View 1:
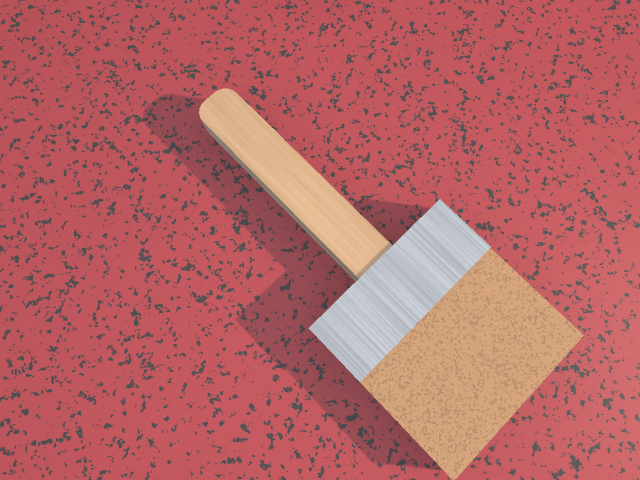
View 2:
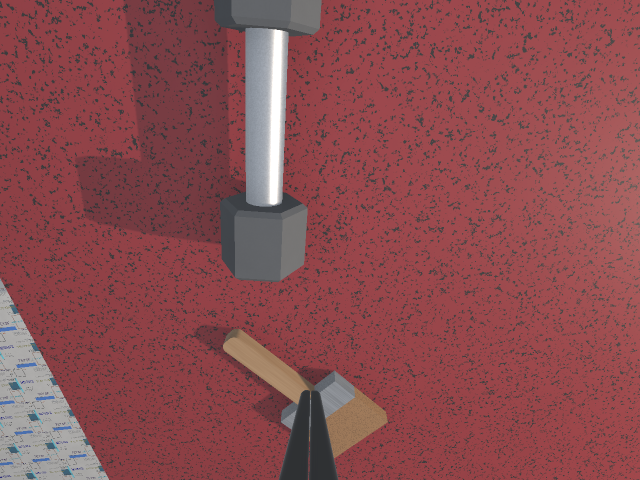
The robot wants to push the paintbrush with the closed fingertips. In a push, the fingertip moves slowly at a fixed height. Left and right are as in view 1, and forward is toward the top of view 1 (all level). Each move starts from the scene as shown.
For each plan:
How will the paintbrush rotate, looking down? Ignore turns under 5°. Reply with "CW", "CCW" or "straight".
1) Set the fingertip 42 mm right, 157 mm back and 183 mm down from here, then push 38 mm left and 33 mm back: straight
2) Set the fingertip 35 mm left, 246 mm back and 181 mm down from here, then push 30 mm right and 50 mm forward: straight
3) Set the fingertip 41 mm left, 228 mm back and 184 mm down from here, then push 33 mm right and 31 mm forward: straight
